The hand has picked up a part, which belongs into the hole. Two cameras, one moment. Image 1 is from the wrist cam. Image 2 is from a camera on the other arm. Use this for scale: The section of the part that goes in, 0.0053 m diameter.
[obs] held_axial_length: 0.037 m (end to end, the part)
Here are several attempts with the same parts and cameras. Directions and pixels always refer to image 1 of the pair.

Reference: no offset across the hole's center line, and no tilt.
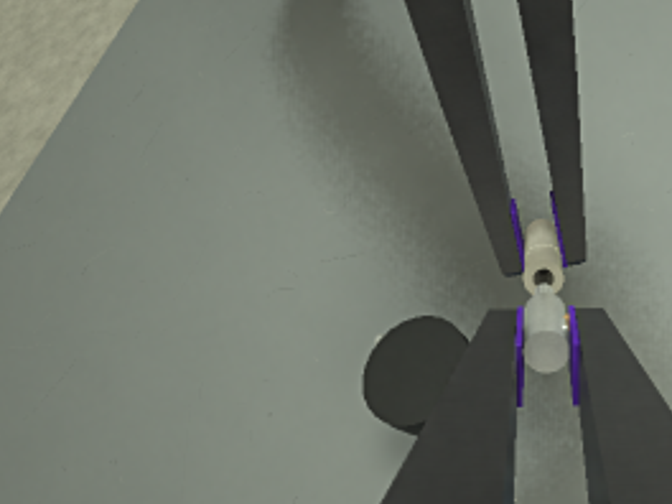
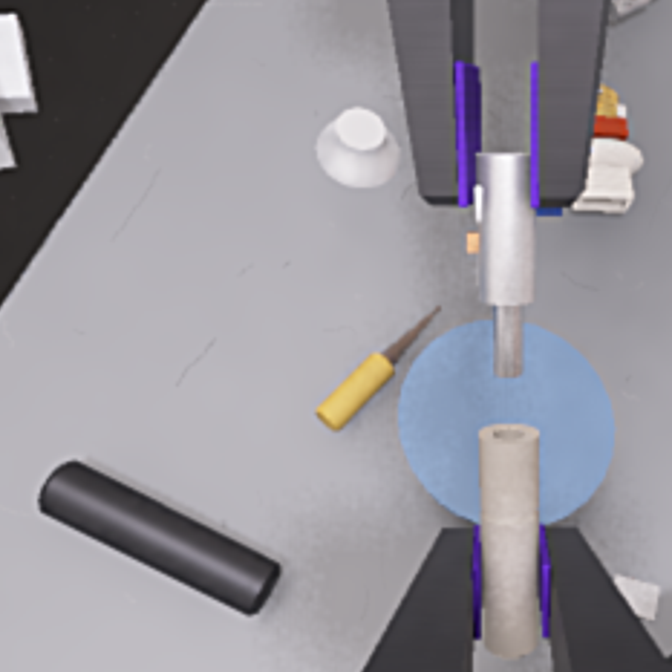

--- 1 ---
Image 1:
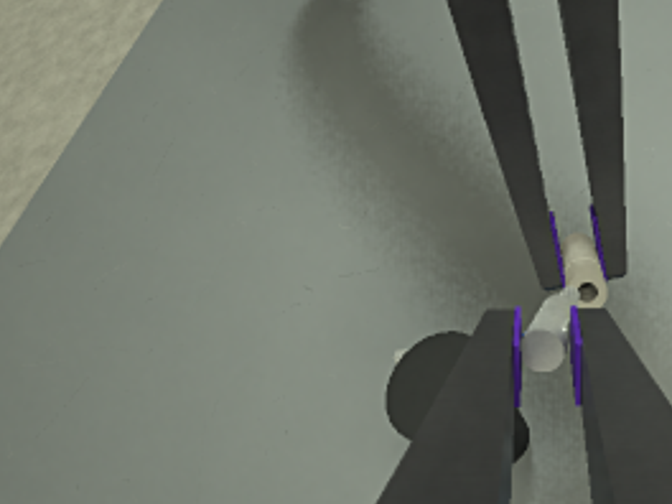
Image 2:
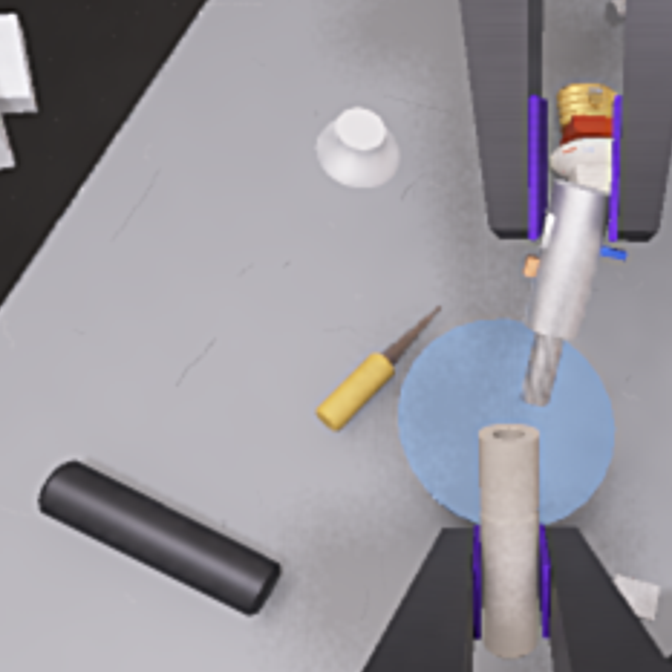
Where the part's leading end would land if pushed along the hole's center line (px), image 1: (569, 286)
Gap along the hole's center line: 7.2 mm

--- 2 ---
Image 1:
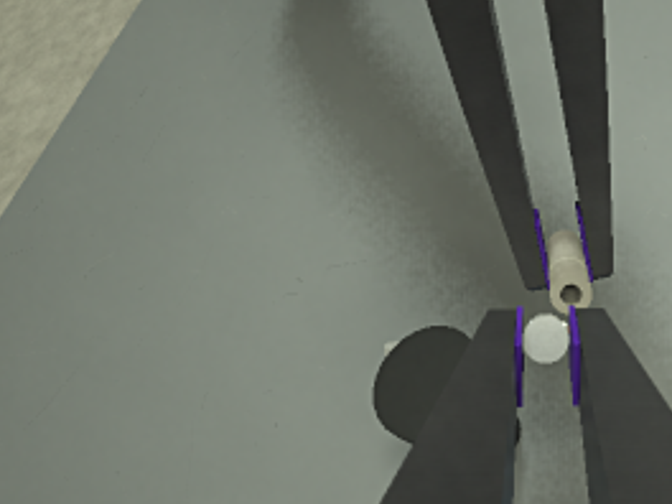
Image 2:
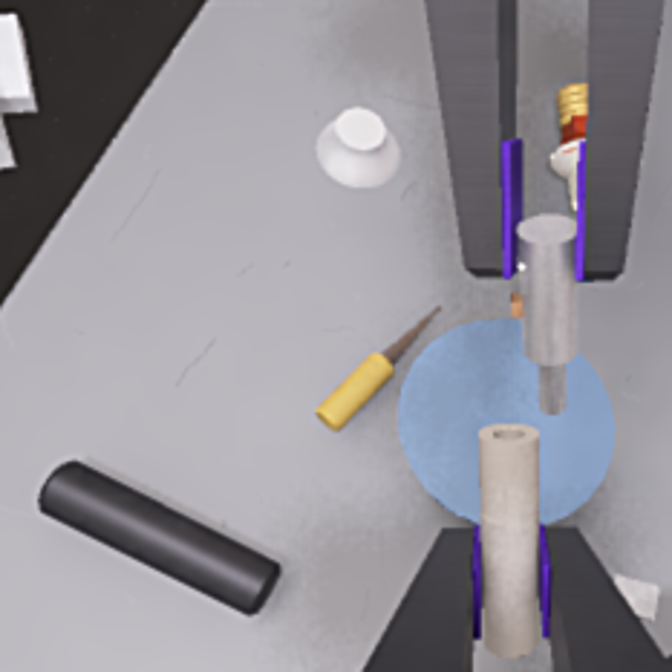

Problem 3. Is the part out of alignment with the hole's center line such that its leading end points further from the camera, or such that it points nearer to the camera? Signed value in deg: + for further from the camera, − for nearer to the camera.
20
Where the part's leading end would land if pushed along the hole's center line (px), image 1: (545, 328)
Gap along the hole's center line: 2.3 mm
